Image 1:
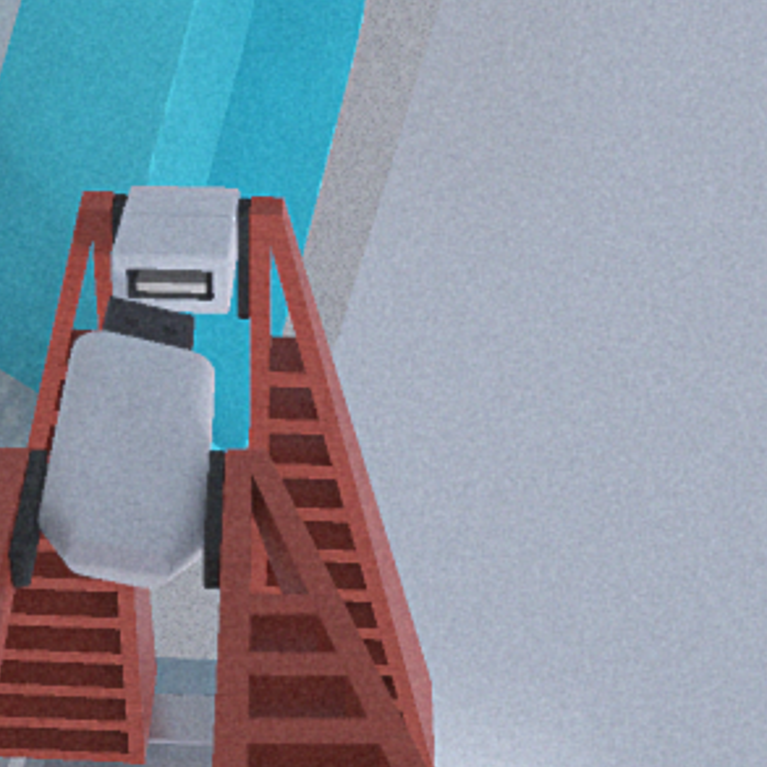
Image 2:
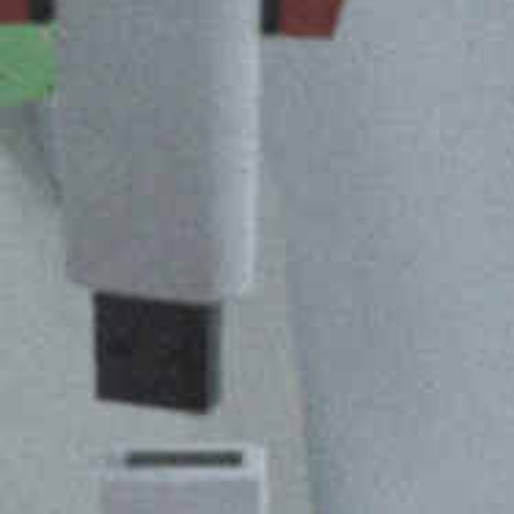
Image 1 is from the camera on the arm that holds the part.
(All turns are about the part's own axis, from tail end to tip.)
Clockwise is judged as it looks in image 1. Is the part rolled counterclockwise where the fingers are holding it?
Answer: no

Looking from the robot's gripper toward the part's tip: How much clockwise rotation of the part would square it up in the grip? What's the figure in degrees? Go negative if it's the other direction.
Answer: -15

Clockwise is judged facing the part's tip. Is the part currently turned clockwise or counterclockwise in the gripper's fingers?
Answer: counterclockwise

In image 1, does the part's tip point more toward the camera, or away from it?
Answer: away

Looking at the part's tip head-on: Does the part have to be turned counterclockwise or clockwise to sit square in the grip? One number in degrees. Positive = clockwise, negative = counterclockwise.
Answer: 15
